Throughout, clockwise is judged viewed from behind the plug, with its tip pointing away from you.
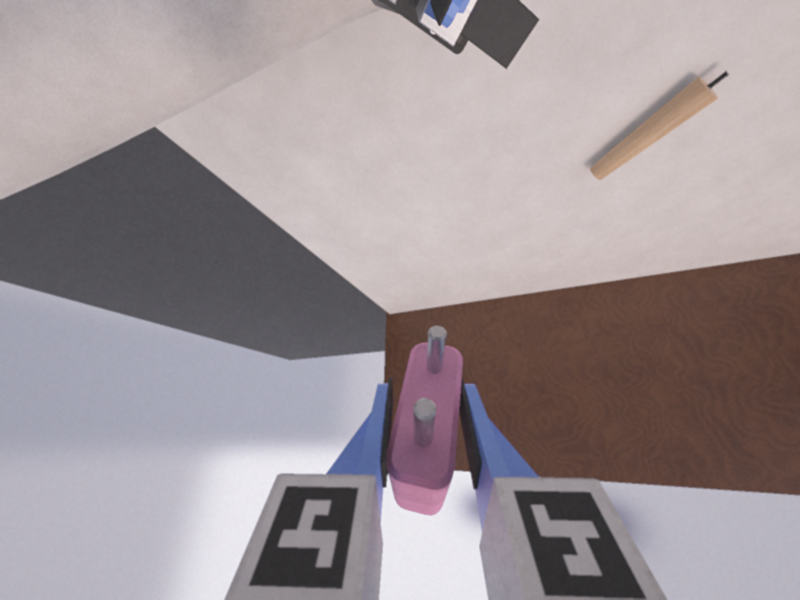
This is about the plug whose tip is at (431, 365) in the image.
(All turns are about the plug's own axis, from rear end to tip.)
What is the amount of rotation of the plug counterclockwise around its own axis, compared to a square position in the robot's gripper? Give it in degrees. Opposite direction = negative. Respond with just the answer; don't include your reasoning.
11
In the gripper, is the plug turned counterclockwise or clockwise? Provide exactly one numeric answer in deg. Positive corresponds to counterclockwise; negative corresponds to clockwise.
11
